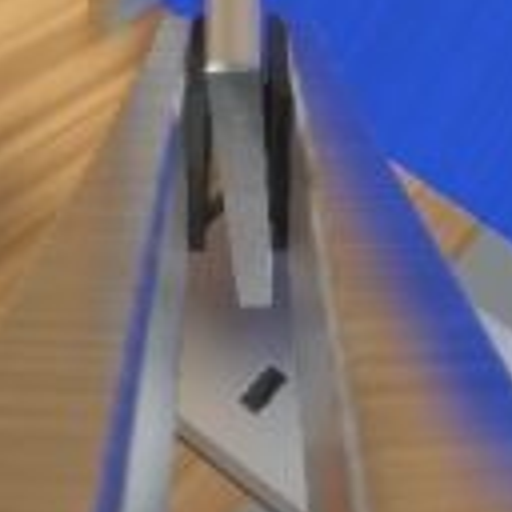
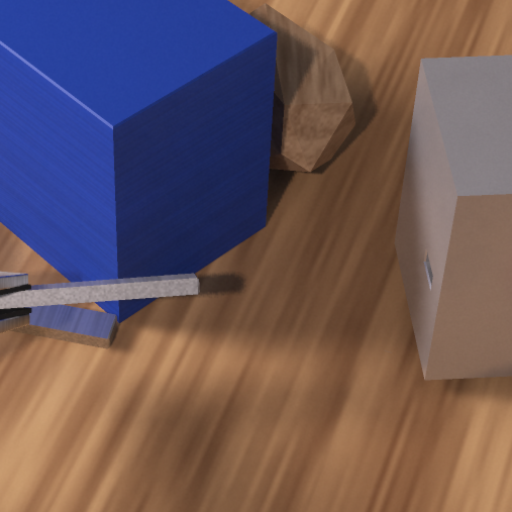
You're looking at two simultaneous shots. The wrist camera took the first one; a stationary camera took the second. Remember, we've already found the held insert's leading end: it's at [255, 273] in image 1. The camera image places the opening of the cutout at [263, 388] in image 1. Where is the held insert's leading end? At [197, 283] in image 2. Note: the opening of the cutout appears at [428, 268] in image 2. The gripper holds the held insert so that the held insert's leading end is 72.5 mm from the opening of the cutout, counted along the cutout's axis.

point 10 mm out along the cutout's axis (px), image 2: [396, 270]
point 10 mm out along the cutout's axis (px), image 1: [263, 377]
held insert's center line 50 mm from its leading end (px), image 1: [242, 131]
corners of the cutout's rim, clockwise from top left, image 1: [269, 361], [289, 376], [256, 415], [237, 399]

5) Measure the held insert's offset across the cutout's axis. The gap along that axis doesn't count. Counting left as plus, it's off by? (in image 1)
1.6 mm

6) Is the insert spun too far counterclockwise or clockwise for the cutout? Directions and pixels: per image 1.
Counterclockwise
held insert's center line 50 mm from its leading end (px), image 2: [37, 295]
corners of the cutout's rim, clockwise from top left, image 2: [426, 249], [432, 276], [430, 288], [424, 261]

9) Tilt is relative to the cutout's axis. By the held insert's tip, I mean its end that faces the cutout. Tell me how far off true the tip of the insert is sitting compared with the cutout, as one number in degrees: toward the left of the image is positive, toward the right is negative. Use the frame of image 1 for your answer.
-1.6°

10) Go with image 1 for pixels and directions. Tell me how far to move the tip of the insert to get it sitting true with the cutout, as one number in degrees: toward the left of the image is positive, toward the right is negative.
1.6°

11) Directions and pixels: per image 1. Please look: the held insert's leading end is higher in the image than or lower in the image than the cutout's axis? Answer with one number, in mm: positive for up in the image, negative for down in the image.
0.9
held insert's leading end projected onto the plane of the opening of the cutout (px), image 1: [256, 384]
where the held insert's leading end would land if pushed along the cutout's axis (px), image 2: [427, 273]
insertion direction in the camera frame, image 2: [1.00, -0.04, 0.04]

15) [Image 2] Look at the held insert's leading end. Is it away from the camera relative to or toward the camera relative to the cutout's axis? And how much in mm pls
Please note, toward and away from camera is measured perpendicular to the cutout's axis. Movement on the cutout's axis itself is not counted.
away, 1.1 mm

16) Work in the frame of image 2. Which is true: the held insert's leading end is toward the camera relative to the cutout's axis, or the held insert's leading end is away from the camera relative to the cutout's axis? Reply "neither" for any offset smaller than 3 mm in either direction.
neither
